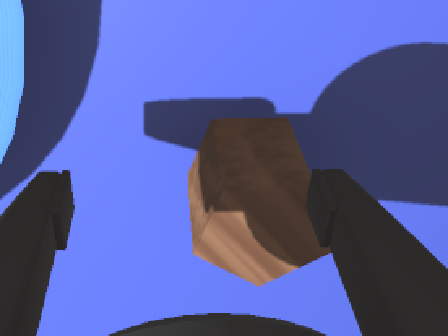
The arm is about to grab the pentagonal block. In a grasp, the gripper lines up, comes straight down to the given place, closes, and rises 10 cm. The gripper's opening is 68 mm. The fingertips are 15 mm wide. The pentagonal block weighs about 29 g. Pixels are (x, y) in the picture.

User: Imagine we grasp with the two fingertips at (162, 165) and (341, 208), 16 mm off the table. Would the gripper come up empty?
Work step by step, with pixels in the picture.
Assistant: Way in: clear.
The fingers overlap it by 20 mm from their tips.
Width at the pads: 42 mm
Once gripped, the pads press on it head-on.
Weight: about 29 g
Center of mass: (254, 194), 2 mm horizontally from the middle of where it's gripped
The pads can hold that.
Answer: No
